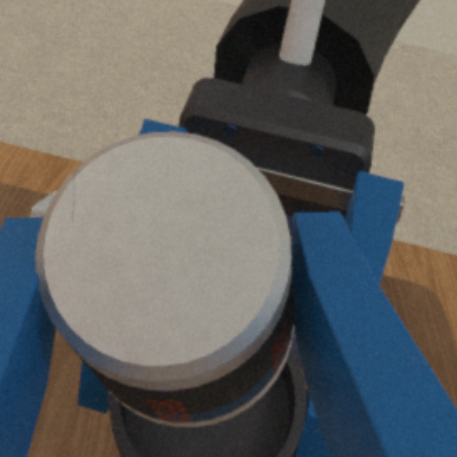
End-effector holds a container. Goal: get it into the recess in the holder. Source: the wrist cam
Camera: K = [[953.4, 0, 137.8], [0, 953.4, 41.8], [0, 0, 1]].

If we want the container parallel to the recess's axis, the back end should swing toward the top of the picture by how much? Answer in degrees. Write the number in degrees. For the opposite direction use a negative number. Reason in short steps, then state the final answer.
Leading end at (188, 317)
30 mm back along its center line: (171, 275)
If it were straight, that would be at (185, 280)
The difference has a component of 5.8 px toward the top of the picture
At about 5.18 px/mm, that's 5.8 / 5.18 = 1.1 mm
Its back end leans asin(1.1 / 30) = 2° that way, so its leading end points toward the bottom of the picture
So: -2

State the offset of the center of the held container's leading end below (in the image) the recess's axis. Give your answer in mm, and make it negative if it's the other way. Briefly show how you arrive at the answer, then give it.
Leading end at (188, 317), recess at (206, 394)
Gap along the axis ≈ 69.5 mm
Pushed straight in, it lands at (192, 375)
Its miss has a component of 18.6 px toward the top of the picture
Scale that way ≈ 3.73 px/mm
Offset = 18.6 / 3.73 = 5.0 mm
So: -5.0

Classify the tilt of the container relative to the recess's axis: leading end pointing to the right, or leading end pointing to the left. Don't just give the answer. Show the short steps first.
Leading end at (188, 317)
30 mm back along its center line: (171, 275)
If it were straight, that would be at (185, 280)
The difference has a component of 13.8 px to the left
At about 5.21 px/mm, that's 13.8 / 5.21 = 2.6 mm
Its back end leans asin(2.6 / 30) = 5° that way, so its leading end points to the right
So: Right
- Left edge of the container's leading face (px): (94, 321)
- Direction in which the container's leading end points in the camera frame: [0.15, 0.52, 0.84]
